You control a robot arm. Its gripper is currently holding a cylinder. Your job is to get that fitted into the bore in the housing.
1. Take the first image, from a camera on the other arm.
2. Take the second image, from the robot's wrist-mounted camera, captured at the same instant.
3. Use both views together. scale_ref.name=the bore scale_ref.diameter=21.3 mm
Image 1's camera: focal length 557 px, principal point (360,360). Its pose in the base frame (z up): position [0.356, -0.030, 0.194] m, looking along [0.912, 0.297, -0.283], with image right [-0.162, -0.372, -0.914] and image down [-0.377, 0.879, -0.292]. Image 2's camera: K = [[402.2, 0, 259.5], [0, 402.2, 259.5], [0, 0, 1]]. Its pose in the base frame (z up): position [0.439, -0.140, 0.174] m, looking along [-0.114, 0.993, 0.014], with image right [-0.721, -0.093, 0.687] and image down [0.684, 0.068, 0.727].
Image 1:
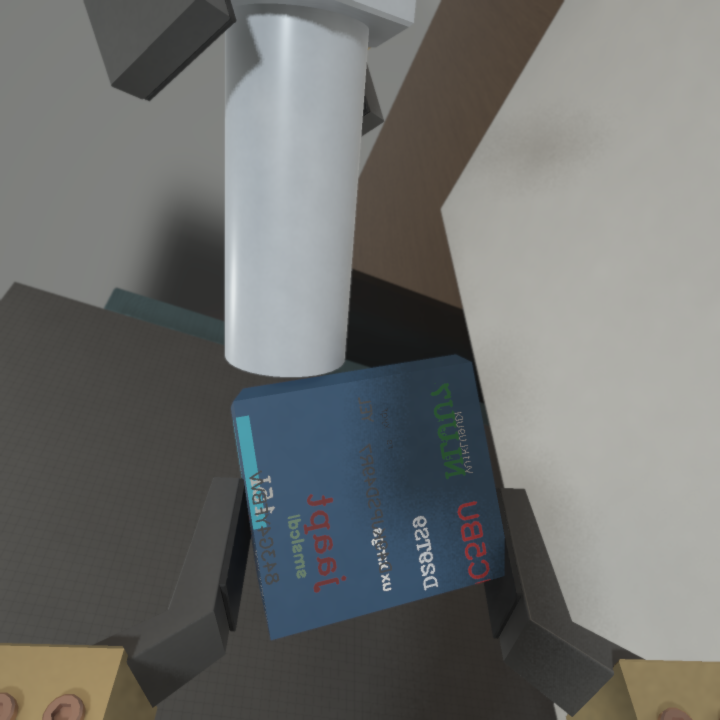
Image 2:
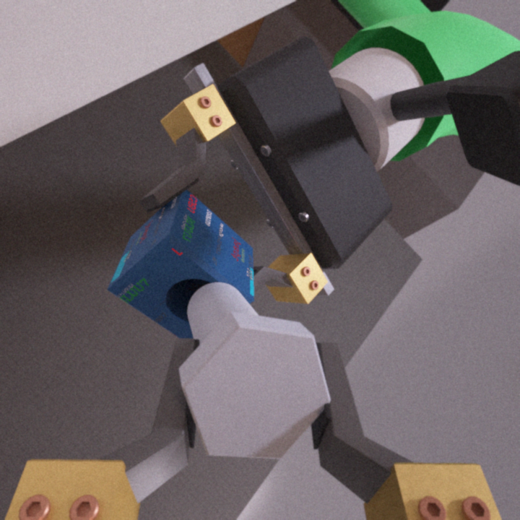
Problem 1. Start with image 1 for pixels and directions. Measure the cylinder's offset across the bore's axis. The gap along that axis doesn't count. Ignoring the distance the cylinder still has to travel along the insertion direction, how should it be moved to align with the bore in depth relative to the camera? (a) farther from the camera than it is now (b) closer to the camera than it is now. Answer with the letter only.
a

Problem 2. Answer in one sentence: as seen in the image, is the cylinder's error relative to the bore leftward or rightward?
Its error is leftward.

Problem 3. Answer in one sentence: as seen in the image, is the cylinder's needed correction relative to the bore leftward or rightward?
Its needed correction is rightward.

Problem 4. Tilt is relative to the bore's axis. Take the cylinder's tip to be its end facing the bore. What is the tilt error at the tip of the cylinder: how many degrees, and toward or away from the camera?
25° away from the camera

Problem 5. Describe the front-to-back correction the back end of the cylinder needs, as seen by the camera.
Leaning away from the camera
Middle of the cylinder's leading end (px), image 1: (285,355)
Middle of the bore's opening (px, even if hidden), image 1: (314,380)
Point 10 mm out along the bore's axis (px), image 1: (305,327)
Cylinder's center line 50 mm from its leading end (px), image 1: (298,25)
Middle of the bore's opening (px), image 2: (195,302)
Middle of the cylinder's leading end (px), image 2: (216,310)
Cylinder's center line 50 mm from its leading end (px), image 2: (250,375)
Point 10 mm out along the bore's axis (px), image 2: (192,321)
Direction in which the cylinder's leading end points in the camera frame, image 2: [-0.26, -0.18, 0.95]
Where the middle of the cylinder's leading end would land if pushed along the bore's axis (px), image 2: (217,301)
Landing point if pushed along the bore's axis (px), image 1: (290,383)

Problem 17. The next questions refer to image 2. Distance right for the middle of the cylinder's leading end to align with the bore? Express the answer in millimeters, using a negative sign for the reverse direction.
-8
